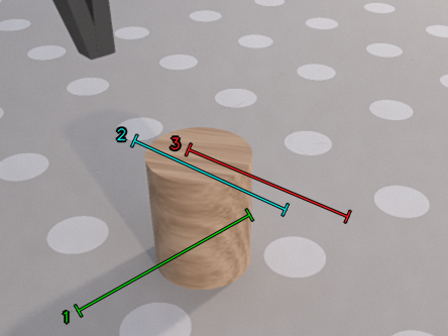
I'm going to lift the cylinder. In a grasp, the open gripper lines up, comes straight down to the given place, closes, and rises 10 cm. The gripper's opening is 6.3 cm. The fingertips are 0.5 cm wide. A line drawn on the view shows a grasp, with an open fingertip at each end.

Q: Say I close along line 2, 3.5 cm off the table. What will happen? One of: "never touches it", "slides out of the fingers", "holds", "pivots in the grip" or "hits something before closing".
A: holds
